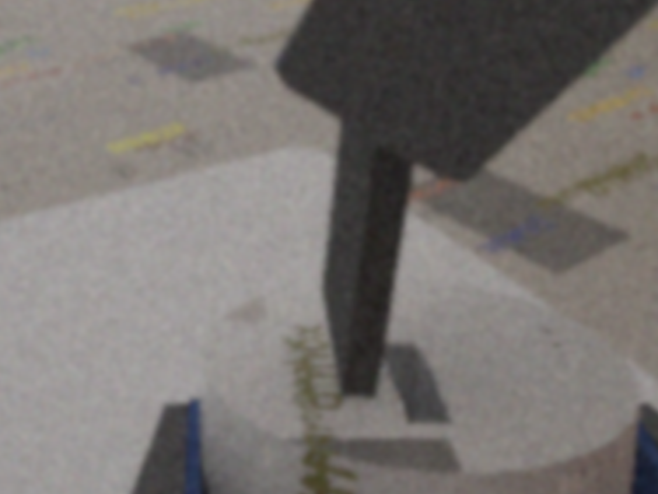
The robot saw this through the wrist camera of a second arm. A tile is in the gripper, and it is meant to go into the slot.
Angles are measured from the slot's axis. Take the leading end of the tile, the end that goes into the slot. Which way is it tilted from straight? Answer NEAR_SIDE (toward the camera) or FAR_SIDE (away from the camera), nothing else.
FAR_SIDE

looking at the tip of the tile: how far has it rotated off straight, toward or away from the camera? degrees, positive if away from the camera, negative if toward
+16°

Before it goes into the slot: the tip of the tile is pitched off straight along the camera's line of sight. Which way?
Away from the lens

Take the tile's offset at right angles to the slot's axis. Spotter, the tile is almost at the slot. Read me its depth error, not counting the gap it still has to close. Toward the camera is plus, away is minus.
-2.0 mm

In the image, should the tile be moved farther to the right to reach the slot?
Yes

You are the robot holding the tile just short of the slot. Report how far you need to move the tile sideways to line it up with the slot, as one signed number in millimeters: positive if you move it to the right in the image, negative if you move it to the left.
+7.1 mm

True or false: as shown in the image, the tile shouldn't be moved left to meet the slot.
True

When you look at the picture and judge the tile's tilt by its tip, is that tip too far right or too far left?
The tip is too far left.

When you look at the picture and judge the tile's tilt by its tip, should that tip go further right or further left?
The tip should go further right.

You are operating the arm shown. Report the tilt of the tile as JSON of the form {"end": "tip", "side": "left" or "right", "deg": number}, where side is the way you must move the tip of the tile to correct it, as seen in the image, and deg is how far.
{"end": "tip", "side": "right", "deg": 5}
